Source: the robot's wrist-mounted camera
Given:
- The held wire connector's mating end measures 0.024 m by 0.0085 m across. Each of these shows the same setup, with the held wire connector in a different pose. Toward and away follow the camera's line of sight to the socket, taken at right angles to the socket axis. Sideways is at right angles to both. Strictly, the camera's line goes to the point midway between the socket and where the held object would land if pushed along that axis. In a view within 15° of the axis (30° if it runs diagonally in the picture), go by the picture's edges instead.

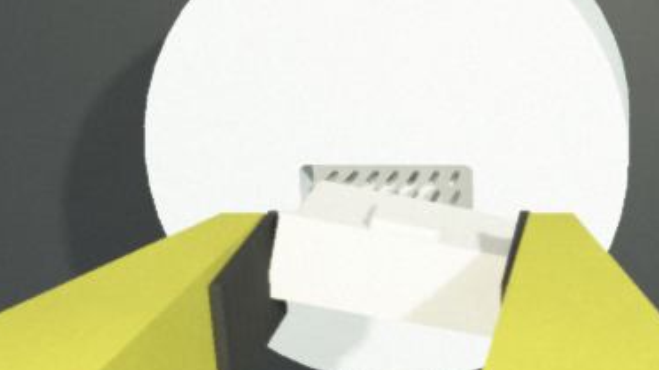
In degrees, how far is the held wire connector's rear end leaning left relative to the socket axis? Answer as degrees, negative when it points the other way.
-4.8
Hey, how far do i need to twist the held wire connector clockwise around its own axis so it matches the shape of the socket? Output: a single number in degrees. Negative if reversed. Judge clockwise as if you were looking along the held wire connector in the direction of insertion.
-12.7
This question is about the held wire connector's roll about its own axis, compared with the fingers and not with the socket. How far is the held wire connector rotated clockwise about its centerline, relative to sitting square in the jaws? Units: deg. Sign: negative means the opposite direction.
12.6
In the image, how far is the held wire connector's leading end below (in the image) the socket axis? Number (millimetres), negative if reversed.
-2.9
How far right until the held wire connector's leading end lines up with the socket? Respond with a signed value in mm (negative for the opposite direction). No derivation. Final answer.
-8.6

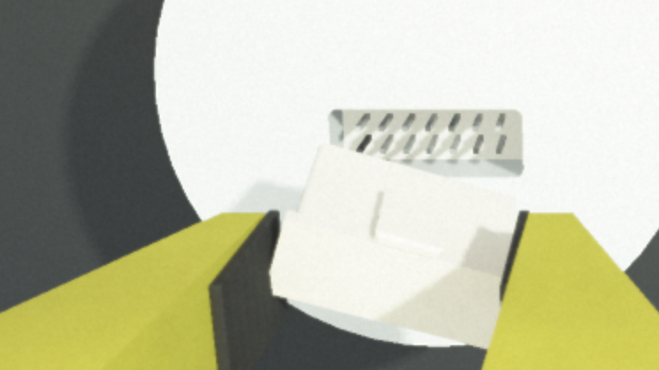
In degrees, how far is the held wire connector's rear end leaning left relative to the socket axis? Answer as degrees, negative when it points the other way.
-7.4
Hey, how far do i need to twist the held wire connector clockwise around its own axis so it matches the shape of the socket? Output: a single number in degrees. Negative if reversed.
-19.4
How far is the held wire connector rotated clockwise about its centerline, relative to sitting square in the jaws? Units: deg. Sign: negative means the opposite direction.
19.7
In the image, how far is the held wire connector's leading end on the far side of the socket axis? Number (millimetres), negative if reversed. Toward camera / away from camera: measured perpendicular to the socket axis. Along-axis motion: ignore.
2.7
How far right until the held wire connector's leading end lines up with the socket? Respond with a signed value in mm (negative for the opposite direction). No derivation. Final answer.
-1.5

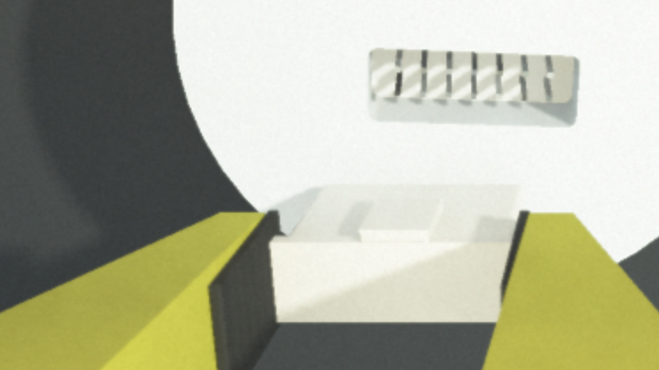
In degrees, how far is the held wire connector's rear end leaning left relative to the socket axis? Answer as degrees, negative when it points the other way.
7.1
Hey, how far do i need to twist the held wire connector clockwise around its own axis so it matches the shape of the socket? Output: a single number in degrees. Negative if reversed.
4.3
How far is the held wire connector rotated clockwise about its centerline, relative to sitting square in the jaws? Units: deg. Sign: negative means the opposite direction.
0.0
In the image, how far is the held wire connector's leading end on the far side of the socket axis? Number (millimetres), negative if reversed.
15.1
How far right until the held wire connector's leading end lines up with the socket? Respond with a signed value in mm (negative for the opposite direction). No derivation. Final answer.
5.4

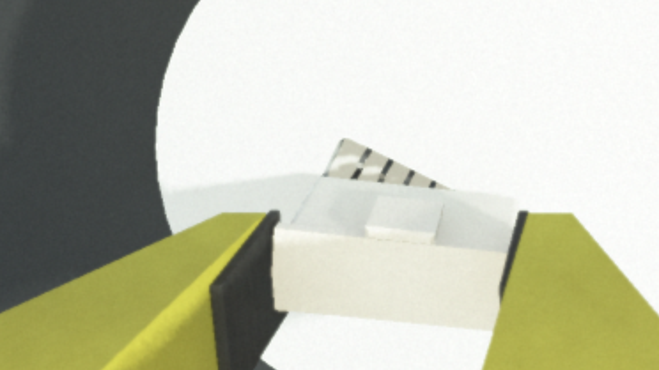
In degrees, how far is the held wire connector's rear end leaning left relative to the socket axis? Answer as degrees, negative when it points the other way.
-2.4
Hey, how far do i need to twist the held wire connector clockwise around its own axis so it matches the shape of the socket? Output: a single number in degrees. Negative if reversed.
20.6
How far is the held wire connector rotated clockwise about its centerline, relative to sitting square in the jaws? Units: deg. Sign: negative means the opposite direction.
7.6
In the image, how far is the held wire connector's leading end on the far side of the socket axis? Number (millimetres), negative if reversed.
0.0

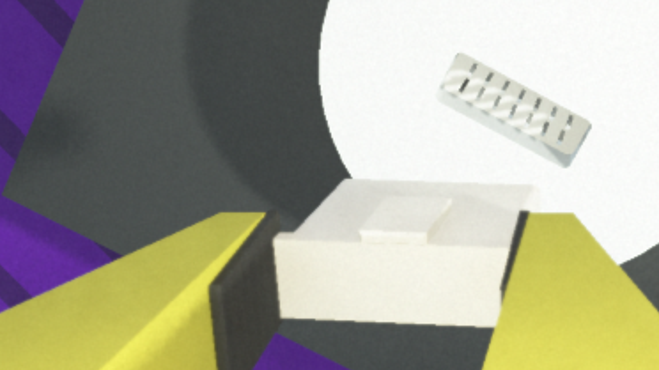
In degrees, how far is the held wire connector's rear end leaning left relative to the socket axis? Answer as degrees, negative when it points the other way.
3.0
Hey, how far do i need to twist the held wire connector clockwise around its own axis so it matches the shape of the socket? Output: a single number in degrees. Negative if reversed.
29.0
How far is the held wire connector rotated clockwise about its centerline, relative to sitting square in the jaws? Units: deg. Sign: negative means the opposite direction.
-0.1
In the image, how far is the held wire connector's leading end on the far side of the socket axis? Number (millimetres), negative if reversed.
-0.8
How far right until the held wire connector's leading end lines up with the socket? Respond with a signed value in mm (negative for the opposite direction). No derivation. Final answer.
2.4

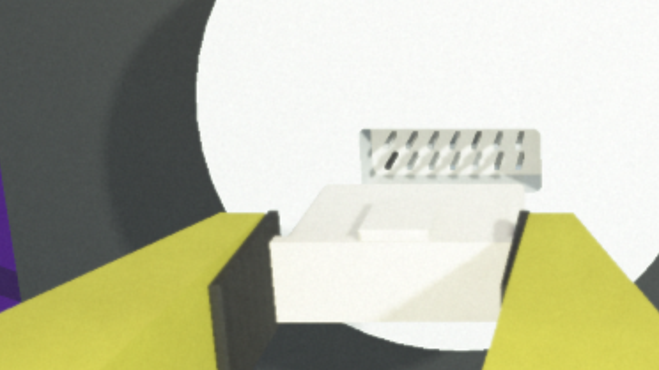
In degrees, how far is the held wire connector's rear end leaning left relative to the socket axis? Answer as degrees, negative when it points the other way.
0.0
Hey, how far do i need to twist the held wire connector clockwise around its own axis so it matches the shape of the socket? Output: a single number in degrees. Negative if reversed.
0.0
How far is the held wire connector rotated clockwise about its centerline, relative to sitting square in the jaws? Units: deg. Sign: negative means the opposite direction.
0.0
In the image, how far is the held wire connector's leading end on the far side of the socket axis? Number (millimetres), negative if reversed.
0.0
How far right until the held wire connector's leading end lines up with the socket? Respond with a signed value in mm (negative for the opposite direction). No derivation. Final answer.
0.0

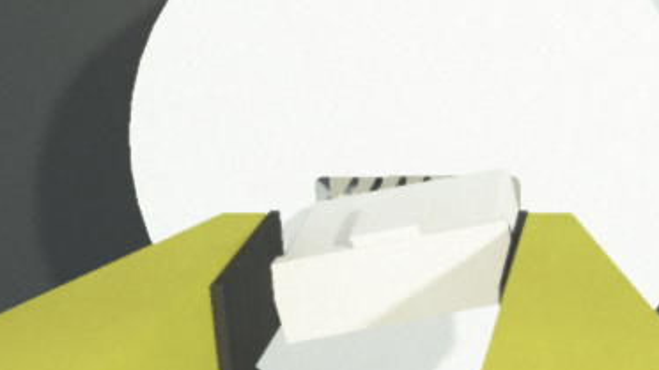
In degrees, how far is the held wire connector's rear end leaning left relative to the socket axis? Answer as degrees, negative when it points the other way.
-1.6
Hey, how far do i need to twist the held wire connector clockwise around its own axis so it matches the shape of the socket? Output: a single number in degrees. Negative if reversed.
10.2
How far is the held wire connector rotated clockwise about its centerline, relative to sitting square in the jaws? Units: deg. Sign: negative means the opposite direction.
-10.2
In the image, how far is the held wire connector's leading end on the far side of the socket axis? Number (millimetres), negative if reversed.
0.0
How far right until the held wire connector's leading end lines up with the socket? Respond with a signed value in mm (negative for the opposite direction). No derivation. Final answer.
-0.1

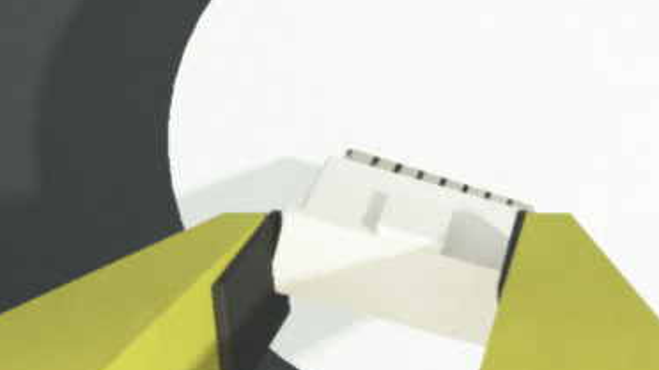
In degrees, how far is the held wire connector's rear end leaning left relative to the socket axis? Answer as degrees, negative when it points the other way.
-3.3
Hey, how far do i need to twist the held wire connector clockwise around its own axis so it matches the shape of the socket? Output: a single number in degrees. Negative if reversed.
0.5
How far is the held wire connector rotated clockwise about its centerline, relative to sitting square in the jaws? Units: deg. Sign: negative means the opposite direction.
18.2
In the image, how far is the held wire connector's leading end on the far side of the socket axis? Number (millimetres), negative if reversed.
-1.4
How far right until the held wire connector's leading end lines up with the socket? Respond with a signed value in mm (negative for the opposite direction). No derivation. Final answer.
1.4
